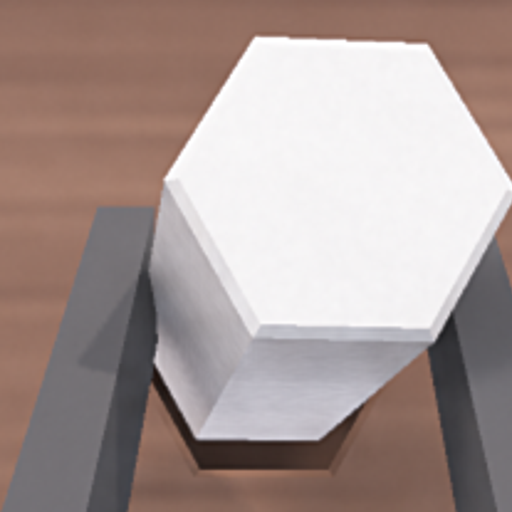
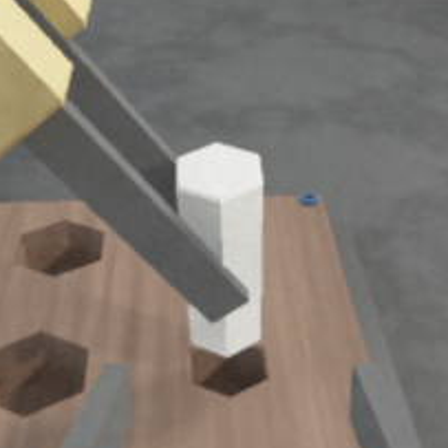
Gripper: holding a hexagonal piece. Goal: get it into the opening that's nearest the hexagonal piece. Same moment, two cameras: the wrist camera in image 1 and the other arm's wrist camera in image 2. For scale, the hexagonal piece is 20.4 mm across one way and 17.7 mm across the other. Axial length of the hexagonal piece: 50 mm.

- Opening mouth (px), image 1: (264, 357)
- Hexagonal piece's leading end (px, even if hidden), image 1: (257, 336)
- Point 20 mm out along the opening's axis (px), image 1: (260, 309)
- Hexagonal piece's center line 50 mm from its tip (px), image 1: (343, 185)
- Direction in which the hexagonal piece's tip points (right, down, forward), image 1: [-0.12, 0.29, 0.95]
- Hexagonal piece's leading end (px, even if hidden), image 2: (225, 328)
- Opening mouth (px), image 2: (227, 364)
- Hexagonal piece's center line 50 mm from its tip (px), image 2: (218, 171)
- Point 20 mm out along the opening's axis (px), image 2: (227, 308)
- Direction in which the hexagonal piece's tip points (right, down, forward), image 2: [0.01, 0.65, 0.76]
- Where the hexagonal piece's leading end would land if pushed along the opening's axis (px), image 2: (225, 363)
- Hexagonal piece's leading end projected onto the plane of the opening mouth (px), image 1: (260, 365)
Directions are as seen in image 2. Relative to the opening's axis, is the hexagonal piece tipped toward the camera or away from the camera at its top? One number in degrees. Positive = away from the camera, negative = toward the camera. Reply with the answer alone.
-7
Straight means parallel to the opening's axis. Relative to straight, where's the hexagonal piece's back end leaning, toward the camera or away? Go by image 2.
It's leaning toward the camera.
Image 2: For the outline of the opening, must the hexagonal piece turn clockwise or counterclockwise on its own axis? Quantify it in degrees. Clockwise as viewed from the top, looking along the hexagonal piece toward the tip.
0°
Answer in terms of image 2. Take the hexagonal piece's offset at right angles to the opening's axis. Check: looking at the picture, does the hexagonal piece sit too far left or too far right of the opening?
Too far left
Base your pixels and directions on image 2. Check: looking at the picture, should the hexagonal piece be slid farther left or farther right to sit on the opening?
Farther right
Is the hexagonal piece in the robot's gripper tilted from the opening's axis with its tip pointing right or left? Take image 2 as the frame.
Right
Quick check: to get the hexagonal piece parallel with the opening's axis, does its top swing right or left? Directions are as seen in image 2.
Right
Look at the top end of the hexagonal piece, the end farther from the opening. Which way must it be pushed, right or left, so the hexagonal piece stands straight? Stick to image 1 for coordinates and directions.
Left
